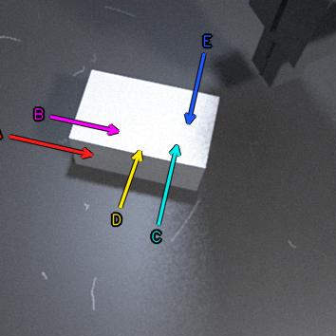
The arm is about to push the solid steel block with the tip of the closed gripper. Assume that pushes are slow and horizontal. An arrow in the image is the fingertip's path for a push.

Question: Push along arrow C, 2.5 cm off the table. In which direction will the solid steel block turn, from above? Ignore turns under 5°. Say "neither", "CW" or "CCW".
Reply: CCW
